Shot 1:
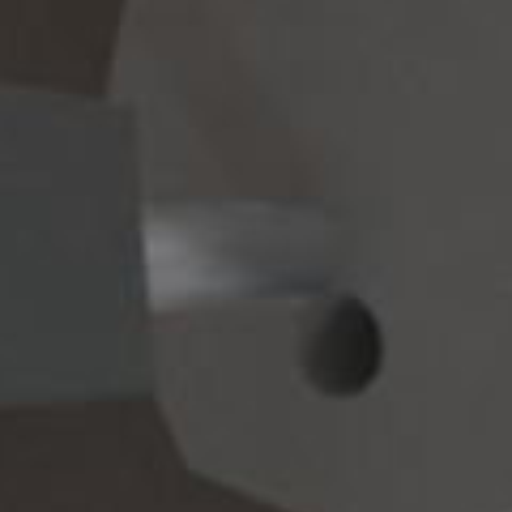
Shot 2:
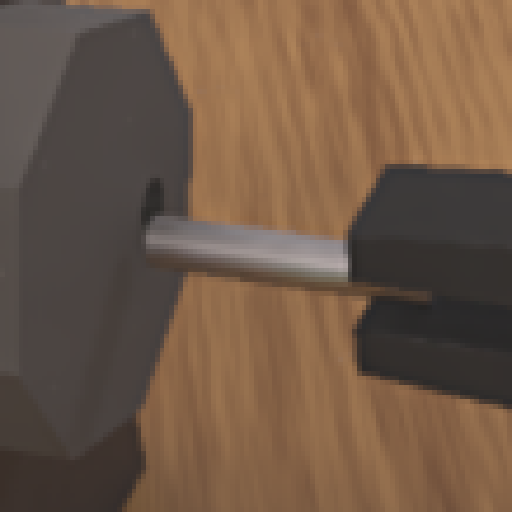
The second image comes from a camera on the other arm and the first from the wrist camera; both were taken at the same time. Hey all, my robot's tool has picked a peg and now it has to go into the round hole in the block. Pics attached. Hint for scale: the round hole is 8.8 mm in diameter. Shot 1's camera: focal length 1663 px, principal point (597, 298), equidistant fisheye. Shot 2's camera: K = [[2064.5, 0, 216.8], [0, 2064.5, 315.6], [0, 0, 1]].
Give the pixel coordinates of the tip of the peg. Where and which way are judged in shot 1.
(301, 254)
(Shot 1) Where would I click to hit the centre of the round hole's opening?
(338, 345)
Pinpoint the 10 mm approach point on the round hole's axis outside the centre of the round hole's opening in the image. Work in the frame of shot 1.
(264, 353)
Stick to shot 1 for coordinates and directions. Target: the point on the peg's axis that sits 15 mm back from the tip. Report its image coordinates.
(179, 257)
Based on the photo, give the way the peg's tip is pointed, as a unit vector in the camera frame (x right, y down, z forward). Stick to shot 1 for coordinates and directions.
[0.45, -0.04, 0.89]
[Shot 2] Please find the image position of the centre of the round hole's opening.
(153, 207)
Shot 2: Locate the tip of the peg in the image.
(155, 241)
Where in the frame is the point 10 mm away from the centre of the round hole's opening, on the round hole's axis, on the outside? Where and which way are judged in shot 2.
(216, 215)
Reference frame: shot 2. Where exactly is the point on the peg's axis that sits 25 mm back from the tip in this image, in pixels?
(321, 264)
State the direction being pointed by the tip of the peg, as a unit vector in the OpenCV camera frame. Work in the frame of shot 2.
[-0.93, -0.14, 0.33]
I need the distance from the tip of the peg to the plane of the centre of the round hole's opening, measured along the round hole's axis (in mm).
3 mm
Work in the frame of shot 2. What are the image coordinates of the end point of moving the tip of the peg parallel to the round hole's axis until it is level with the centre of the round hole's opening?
(134, 238)
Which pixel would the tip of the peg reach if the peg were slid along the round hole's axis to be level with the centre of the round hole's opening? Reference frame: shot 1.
(324, 253)
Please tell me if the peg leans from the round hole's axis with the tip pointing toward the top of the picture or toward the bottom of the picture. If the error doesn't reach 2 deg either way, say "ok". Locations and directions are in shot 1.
ok
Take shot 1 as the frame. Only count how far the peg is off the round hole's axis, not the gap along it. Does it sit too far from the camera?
Yes.
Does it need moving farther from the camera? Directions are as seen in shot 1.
No.
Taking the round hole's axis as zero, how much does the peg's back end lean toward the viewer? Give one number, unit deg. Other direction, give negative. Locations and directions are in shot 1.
-1
